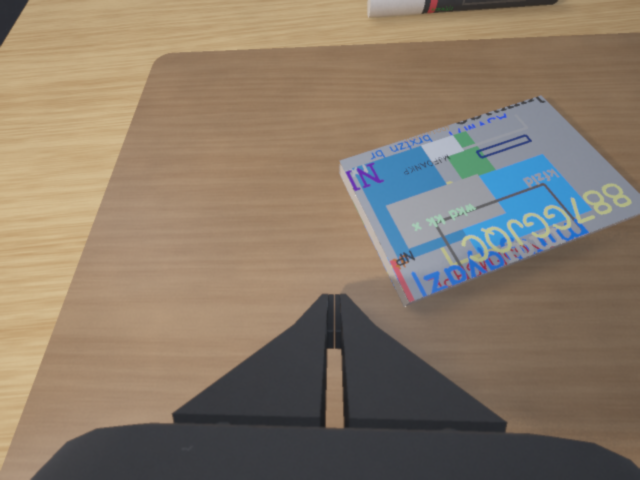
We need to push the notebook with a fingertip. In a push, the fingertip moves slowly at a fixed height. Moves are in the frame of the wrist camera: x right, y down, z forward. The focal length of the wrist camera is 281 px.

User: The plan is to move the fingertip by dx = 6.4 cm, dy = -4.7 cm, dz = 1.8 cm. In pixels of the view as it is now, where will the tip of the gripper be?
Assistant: (458, 201)

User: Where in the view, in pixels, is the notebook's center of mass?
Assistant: (480, 188)

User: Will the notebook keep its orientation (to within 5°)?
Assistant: Yes
